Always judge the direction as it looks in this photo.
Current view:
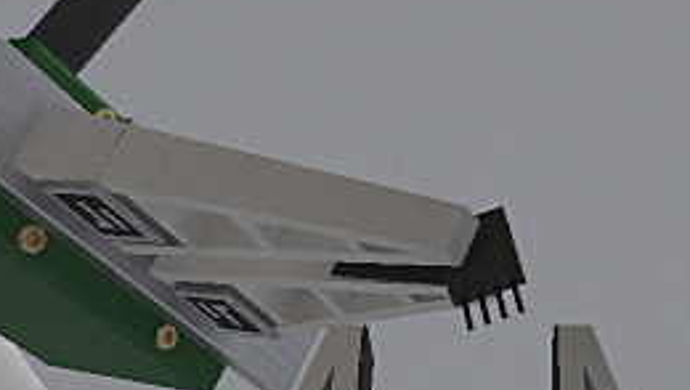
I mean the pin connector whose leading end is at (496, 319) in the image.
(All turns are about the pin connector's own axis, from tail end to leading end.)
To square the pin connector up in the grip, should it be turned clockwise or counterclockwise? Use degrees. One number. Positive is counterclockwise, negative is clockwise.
12.2

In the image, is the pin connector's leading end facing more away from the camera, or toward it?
Toward
